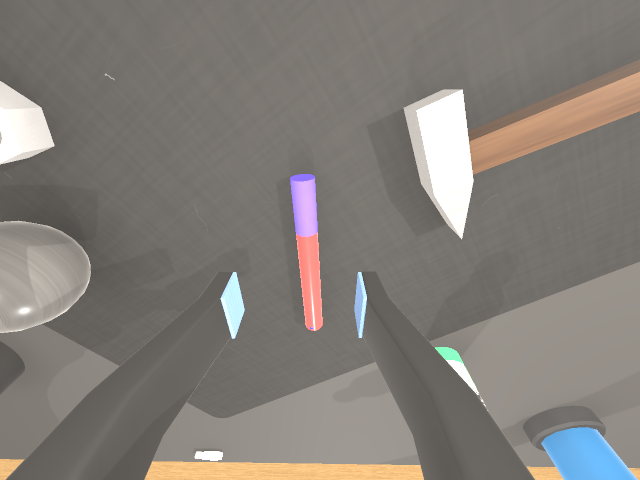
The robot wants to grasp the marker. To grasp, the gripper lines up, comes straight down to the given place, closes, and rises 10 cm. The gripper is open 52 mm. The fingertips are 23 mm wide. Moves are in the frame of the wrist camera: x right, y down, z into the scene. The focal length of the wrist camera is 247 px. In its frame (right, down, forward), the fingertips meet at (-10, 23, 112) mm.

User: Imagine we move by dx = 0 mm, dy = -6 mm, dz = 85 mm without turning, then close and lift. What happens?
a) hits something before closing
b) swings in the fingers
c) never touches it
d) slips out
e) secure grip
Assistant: e

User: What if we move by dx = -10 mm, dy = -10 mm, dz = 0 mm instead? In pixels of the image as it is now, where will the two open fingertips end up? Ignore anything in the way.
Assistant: (219, 269) and (333, 269)

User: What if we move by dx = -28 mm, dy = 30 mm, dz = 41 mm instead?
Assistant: (217, 326) and (300, 325)
